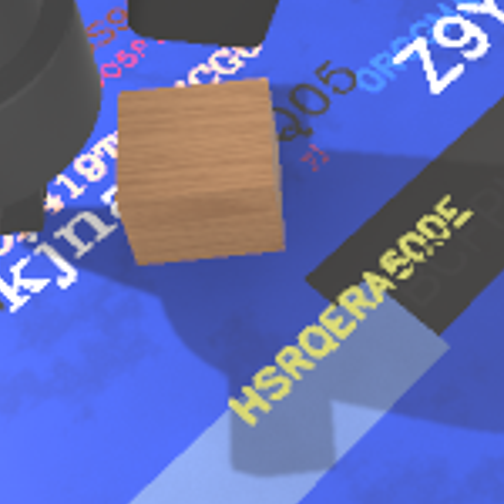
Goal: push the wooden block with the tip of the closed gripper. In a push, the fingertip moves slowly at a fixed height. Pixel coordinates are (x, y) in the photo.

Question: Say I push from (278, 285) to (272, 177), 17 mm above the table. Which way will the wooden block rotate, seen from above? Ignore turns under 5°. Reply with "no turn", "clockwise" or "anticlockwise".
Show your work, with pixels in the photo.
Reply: In the photo, it goes mostly up.
The center of mass is at (202, 171).
The push's line passes right of the center of mass.
Pushing up, right of the center of mass, turns it counterclockwise.
Answer: anticlockwise
